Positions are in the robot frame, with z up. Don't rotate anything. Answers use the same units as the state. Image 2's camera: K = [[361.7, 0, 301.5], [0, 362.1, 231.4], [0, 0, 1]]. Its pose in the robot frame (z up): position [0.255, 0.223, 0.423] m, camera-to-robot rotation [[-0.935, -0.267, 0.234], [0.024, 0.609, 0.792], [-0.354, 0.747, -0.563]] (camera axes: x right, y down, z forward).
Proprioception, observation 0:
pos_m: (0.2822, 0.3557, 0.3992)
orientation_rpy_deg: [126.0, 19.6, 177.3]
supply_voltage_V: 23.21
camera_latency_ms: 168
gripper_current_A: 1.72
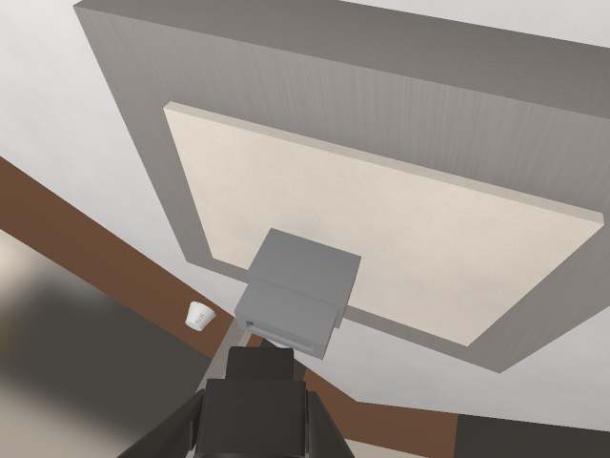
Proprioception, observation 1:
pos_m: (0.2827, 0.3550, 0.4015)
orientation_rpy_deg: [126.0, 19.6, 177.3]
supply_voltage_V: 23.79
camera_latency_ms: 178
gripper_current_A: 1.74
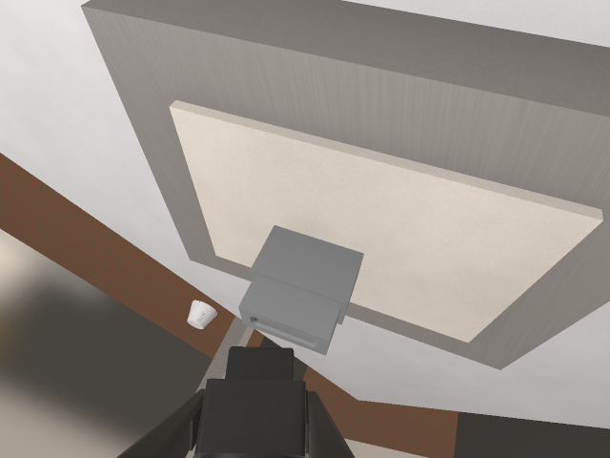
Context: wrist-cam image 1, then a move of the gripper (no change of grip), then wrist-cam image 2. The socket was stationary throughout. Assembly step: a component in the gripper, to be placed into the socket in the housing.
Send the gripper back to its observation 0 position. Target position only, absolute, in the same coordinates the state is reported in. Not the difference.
(0.2822, 0.3557, 0.3992)
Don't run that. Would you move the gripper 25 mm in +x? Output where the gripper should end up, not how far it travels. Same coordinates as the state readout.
(0.3077, 0.3550, 0.4015)
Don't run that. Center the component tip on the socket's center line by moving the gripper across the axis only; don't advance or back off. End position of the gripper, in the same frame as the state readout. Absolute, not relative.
(0.2776, 0.3525, 0.4015)
